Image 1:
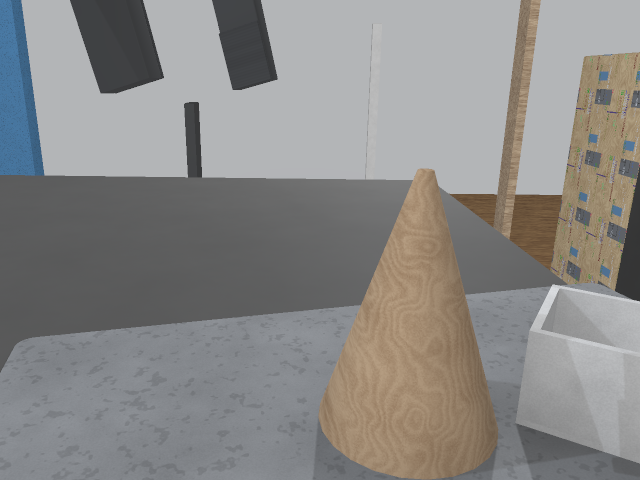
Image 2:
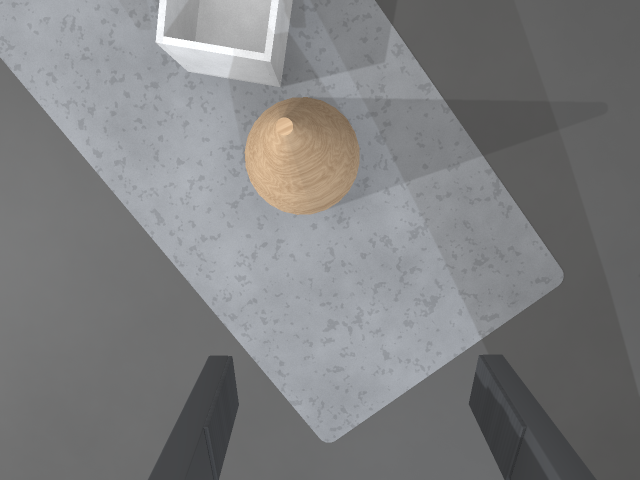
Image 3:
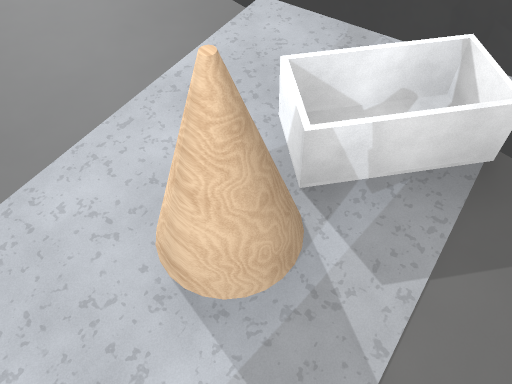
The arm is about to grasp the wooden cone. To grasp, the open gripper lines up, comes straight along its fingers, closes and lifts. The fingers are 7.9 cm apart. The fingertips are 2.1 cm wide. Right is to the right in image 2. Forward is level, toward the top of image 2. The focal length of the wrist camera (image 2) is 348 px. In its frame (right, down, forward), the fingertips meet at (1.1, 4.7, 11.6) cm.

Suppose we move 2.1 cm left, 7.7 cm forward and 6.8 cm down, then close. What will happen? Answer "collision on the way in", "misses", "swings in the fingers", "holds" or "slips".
holds

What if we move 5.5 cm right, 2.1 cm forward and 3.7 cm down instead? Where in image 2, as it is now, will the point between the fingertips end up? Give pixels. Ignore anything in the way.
(474, 288)

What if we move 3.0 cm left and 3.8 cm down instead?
(277, 334)

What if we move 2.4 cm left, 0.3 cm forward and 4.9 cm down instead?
(294, 318)

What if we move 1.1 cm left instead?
(320, 380)

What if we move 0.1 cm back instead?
(354, 384)

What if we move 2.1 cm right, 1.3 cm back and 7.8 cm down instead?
(378, 328)

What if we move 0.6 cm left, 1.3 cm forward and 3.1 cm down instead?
(333, 311)
